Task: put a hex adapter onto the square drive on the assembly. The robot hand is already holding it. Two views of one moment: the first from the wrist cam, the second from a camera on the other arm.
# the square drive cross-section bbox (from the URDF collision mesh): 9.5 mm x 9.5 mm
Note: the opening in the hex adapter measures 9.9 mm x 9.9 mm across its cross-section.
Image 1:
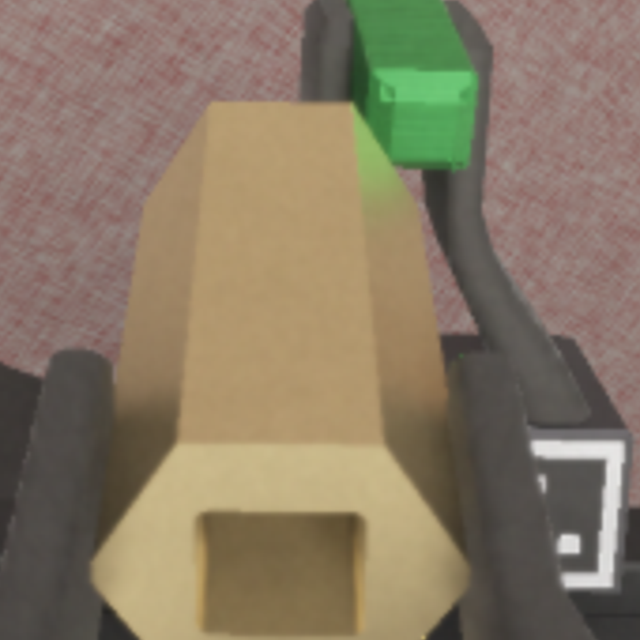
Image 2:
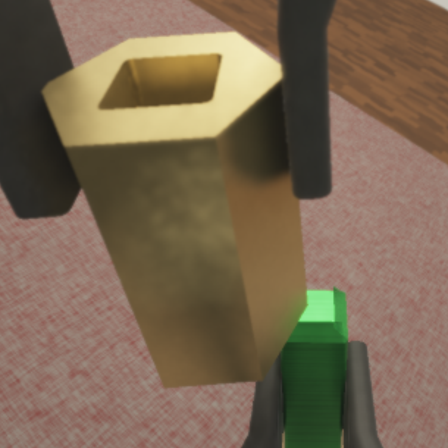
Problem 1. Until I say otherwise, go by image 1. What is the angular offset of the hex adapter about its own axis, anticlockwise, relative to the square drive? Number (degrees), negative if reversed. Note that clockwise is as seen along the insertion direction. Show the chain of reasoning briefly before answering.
Across its leading end, its midline runs from (152,201) to (409,203)
Matched to the square drive, that would run from (152,195) to (408,210)
So it's rolled about 4° anticlockwise
Final answer: 4

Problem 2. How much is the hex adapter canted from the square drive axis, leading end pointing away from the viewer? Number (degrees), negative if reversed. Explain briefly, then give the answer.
If it were straight, the hex adapter would be seen about 32° from end-on
It's seen about 36° from end-on
Its rear end leans 36 - 32 = 4° away from the viewer, so its leading end points toward the viewer
Final answer: -4

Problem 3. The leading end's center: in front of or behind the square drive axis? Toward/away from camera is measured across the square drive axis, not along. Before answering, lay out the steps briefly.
Image 1: leading end at (280,202), square drive at (423,131)
Image 2: leading end at (222,313), square drive at (314,305)
Let g be the gap along the axis, d the offset away from image 1's camera, and s the offset to the right in image 1
s ≈ -13.1 mm
In image 1 it looks 1.9 mm out along the axis: 0.5 g + 0.86 d + 0.1 s = 1.9
In image 2 it looks -1.1 mm out along the axis: 0.66 g - 0.72 d + 0.2 s = -1.1
Solving: g = 3.9 mm, d = 1.5 mm
Final answer: behind

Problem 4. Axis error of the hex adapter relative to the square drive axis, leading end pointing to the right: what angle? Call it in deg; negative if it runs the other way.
4

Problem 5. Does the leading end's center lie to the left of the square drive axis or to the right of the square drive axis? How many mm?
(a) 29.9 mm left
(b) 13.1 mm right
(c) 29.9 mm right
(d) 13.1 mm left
d
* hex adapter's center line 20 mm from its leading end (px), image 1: (280,381)
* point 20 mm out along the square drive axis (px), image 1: (470,269)
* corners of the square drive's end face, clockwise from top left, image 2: (289,284), (340,285), (342,328), (286,327)
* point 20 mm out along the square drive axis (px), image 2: (316,193)
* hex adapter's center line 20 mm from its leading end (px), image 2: (194,200)
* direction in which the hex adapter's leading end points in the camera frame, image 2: [0.04, 0.82, 0.58]
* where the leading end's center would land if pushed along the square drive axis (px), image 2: (224,332)
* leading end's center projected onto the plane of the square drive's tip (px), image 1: (278,178)
